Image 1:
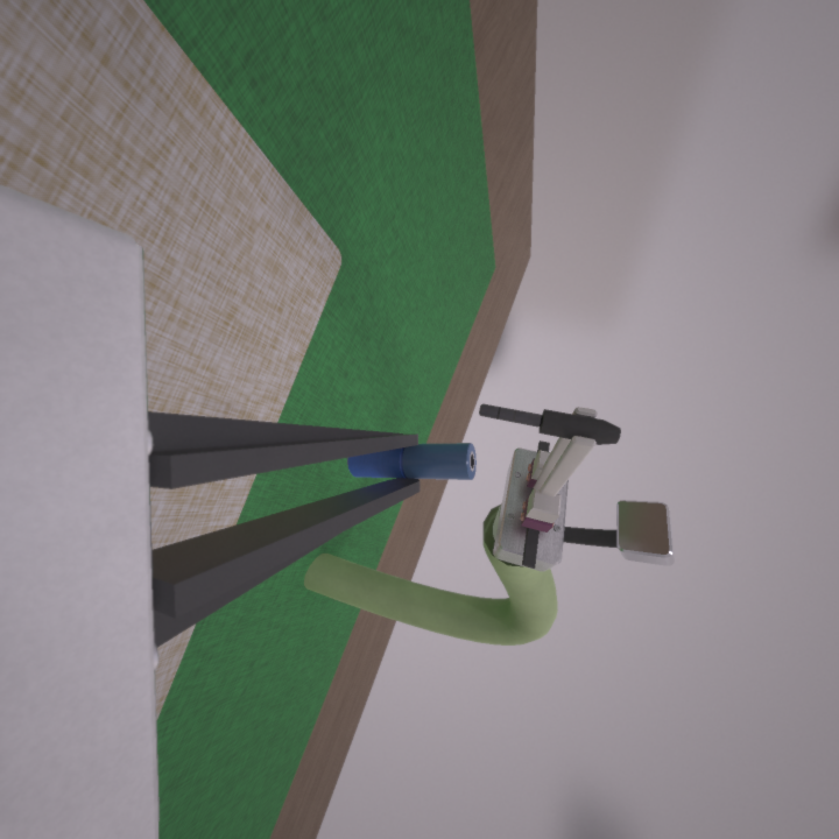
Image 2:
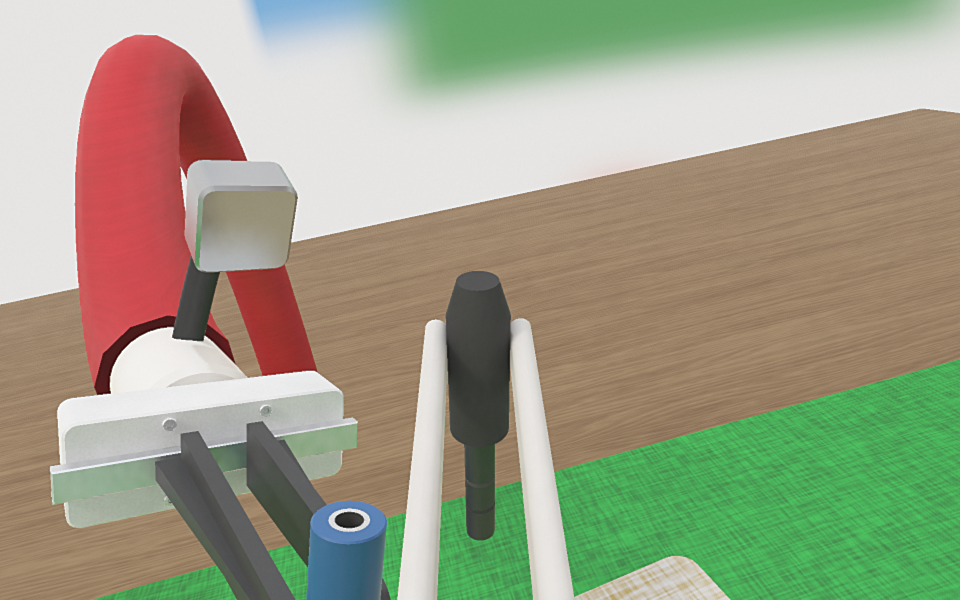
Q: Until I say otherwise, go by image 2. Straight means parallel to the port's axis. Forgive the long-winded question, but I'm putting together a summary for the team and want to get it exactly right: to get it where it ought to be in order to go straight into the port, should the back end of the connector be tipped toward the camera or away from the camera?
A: Away

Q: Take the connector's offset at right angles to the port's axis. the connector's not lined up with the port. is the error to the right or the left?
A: to the right

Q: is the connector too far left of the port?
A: no

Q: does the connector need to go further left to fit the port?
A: yes

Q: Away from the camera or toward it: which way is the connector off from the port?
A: toward

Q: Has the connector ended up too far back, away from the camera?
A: No

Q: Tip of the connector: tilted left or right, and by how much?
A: Right by 7°
